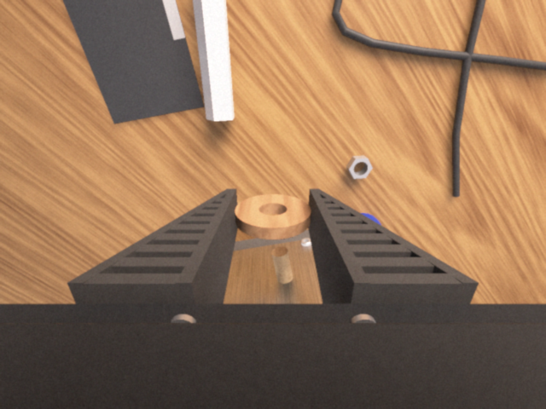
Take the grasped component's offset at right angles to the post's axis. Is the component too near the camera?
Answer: Yes
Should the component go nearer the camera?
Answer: No
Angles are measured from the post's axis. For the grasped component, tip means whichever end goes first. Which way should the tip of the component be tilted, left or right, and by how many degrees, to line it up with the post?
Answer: Right, 9.9 degrees
